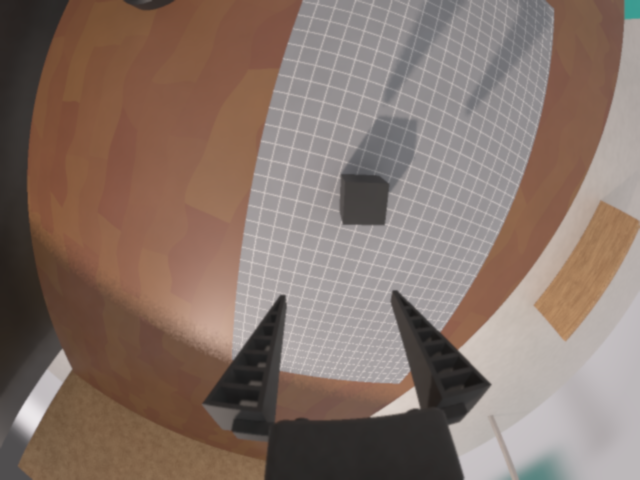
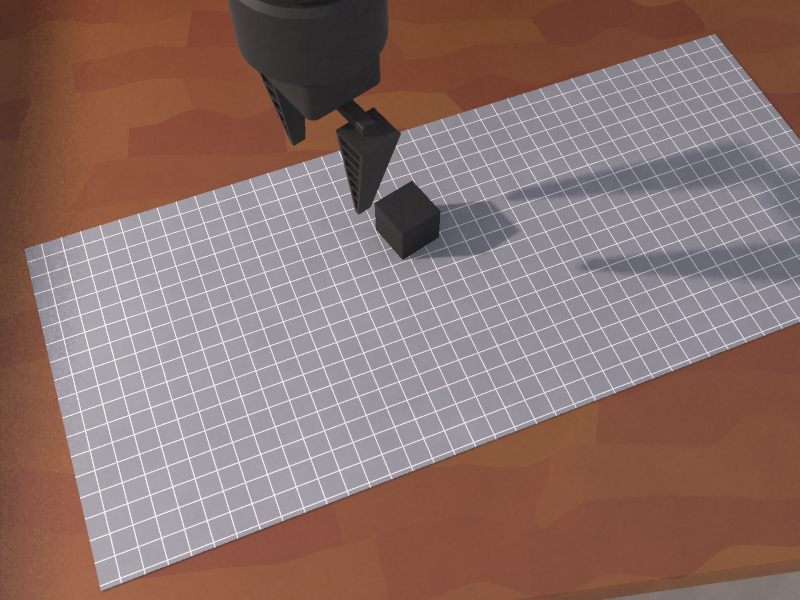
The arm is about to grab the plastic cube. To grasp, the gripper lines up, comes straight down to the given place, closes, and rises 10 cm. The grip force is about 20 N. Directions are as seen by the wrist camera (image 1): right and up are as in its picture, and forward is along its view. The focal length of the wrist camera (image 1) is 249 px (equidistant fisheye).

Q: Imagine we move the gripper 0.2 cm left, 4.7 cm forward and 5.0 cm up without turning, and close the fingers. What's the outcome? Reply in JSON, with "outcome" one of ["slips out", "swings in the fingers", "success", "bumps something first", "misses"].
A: {"outcome": "bumps something first"}

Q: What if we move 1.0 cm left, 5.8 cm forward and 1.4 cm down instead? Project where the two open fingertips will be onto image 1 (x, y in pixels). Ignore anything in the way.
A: [284, 300] and [359, 298]

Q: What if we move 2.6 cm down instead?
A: [287, 340] and [388, 336]

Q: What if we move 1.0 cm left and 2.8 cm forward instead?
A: [278, 290] and [367, 287]

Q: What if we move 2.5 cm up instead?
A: [285, 258] and [392, 255]
